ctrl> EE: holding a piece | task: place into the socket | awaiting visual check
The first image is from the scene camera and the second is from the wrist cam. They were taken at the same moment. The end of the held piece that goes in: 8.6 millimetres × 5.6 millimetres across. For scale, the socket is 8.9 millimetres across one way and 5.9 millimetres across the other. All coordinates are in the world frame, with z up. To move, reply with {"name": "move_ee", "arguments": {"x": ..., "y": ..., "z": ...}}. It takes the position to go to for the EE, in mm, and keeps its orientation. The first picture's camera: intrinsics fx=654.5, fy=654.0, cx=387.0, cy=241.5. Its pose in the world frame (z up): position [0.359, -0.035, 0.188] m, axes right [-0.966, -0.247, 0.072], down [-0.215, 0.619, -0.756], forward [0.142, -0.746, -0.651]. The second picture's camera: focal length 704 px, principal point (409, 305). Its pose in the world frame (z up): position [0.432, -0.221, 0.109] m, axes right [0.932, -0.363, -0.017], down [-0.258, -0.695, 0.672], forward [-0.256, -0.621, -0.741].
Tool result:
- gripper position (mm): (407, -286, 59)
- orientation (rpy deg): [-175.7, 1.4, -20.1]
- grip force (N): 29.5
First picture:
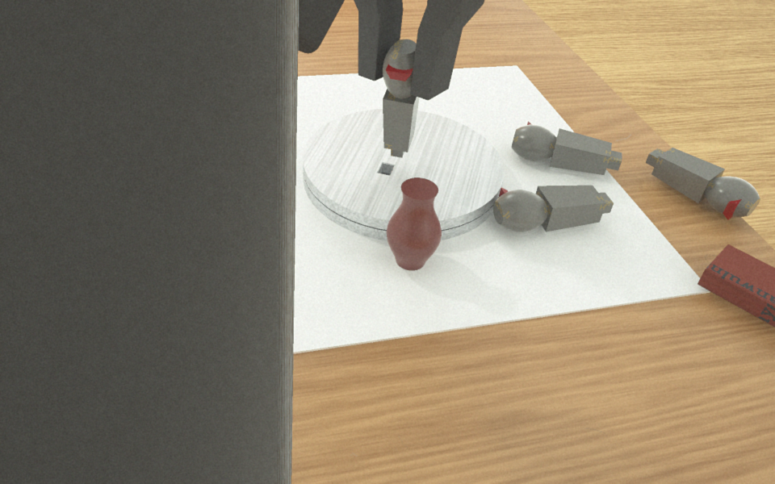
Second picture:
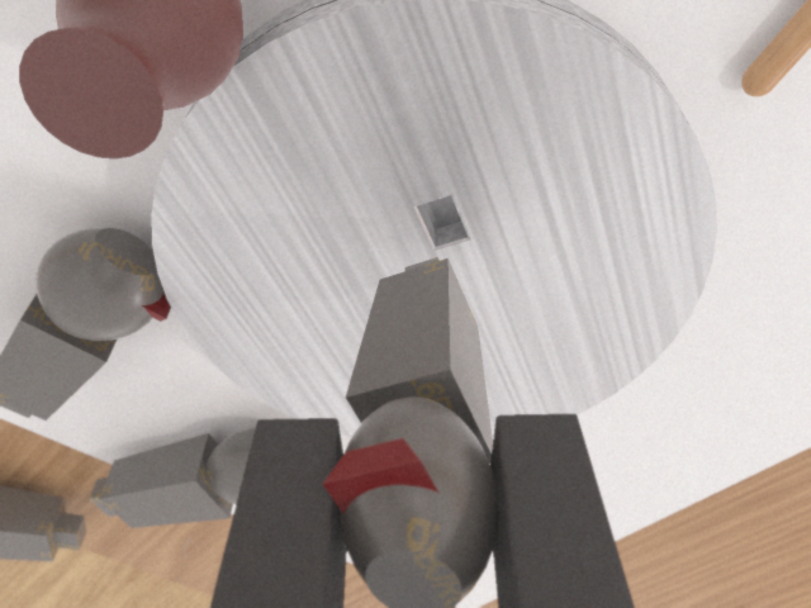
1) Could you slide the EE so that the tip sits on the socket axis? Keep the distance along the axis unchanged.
{"name": "move_ee", "arguments": {"x": 411, "y": -281, "z": 59}}
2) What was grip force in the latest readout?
29.5 N
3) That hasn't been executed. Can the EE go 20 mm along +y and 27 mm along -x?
{"name": "move_ee", "arguments": {"x": 380, "y": -266, "z": 59}}
